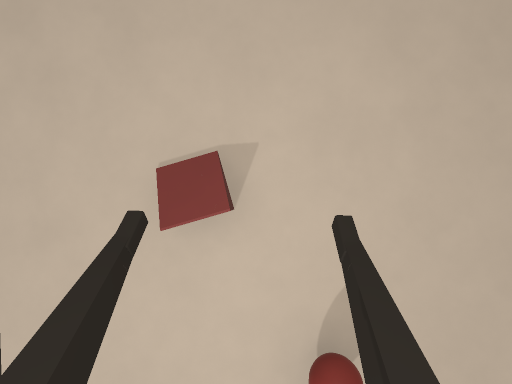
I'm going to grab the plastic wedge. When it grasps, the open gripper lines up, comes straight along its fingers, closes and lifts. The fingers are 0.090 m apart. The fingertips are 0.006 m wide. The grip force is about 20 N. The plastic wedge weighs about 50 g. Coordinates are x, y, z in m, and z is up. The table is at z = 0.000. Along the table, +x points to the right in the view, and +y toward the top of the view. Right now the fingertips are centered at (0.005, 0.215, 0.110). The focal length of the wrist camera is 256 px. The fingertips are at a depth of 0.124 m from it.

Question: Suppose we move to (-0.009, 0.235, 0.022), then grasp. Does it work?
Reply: No

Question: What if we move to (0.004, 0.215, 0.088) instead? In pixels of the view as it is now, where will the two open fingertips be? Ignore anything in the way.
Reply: (160, 213) and (318, 217)

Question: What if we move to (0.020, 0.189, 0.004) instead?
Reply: (215, 238) and (316, 240)
